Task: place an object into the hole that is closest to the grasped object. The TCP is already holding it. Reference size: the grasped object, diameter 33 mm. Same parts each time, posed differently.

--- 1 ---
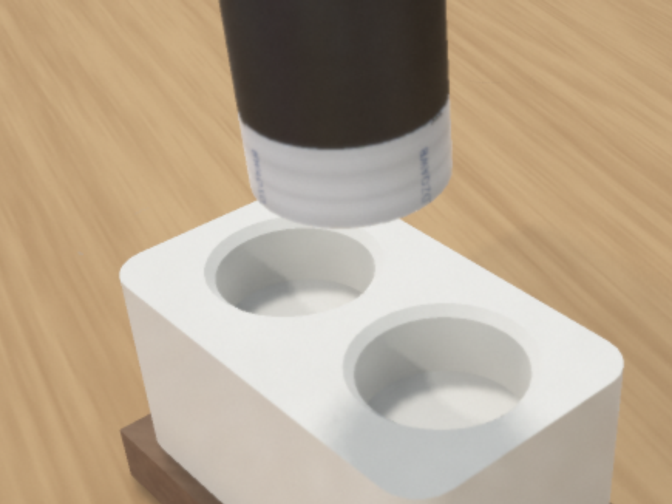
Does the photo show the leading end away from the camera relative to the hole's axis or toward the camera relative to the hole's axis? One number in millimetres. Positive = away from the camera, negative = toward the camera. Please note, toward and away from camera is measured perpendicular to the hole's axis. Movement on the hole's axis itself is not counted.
-1.7
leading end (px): (351, 172)
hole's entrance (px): (442, 362)

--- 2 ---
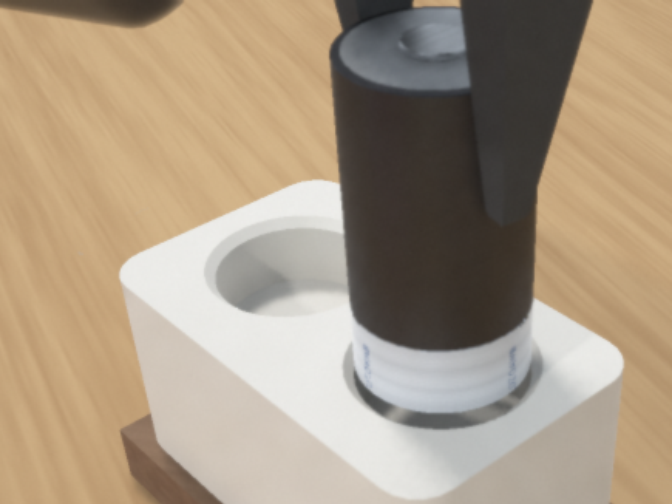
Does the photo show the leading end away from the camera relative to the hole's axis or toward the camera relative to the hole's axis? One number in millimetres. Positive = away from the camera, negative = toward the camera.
0.0
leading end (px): (442, 356)
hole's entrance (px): (442, 362)

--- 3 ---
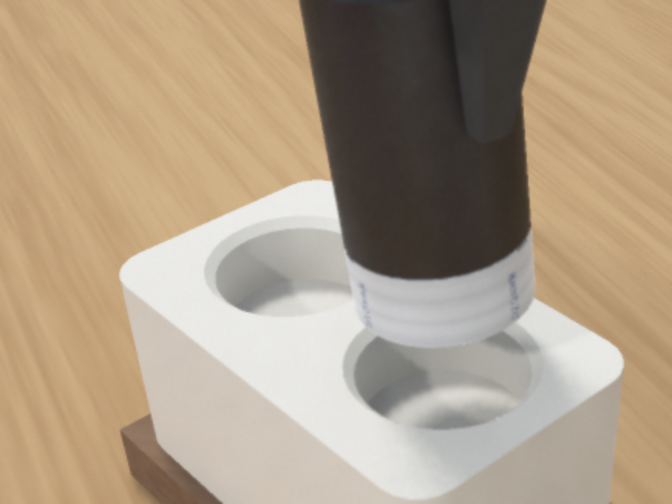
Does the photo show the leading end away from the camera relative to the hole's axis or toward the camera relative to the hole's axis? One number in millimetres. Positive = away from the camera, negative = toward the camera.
2.4
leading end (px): (445, 294)
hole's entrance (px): (442, 362)

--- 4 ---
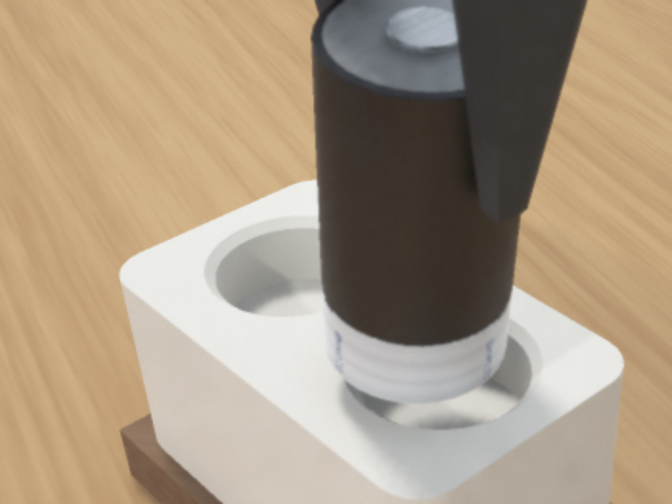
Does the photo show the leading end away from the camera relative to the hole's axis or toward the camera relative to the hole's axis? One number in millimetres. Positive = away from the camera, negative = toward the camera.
-3.0
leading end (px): (415, 338)
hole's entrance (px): (442, 362)

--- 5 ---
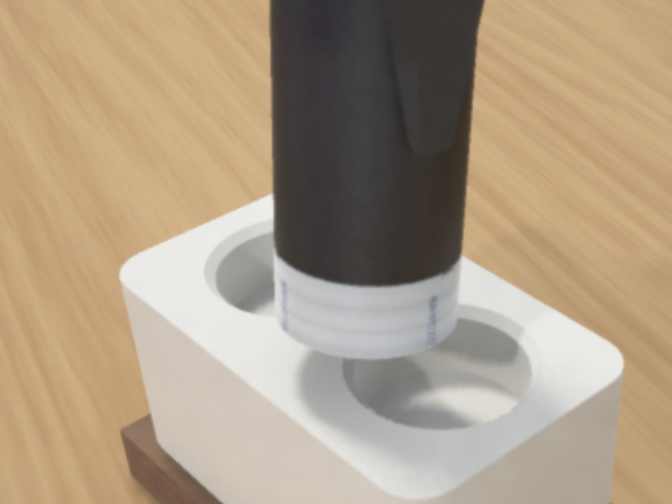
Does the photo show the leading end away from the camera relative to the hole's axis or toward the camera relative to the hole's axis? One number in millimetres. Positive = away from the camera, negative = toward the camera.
1.5
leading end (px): (366, 314)
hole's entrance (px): (442, 362)

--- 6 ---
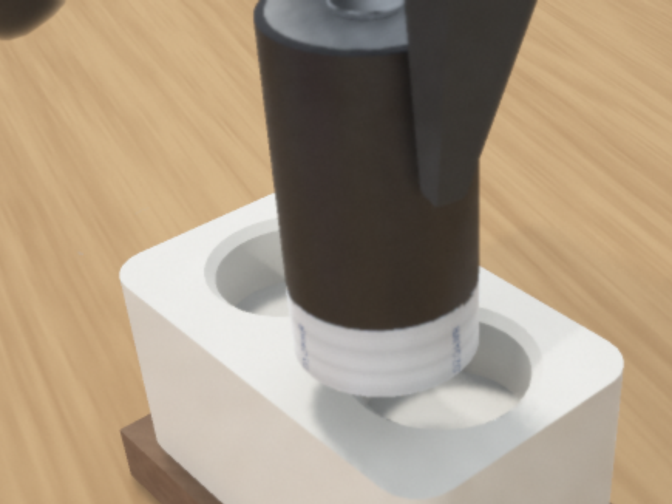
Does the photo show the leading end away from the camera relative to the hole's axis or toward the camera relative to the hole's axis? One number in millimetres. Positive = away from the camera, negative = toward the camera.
-5.7
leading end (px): (386, 338)
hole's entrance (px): (442, 362)
